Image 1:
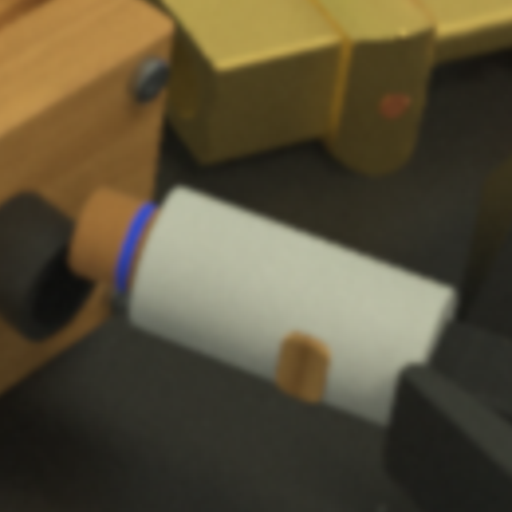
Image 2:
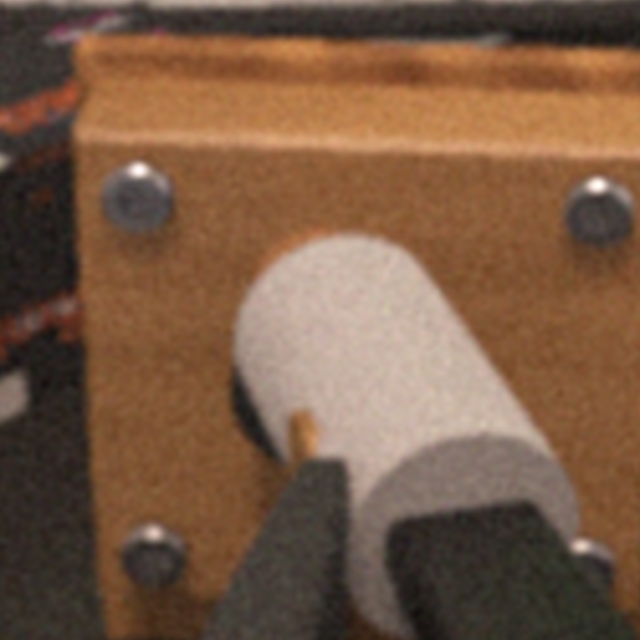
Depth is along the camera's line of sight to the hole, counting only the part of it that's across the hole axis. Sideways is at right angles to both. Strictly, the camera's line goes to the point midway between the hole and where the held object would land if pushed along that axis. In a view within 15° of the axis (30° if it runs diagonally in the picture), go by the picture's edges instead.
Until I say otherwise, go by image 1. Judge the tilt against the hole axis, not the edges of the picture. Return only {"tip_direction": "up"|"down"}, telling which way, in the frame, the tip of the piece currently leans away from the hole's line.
{"tip_direction": "down"}

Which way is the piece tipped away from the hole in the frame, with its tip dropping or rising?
dropping

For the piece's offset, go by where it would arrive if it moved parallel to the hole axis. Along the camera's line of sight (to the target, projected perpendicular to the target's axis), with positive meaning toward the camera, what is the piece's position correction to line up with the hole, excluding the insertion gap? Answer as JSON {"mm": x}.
{"mm": -9.5}

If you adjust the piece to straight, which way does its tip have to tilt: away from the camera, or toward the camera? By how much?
Away from the camera, 13 degrees

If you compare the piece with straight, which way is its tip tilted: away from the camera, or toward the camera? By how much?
Toward the camera, 13 degrees

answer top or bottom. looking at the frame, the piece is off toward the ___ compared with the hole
top

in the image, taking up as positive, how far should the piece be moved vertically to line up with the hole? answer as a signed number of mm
-7.3 mm
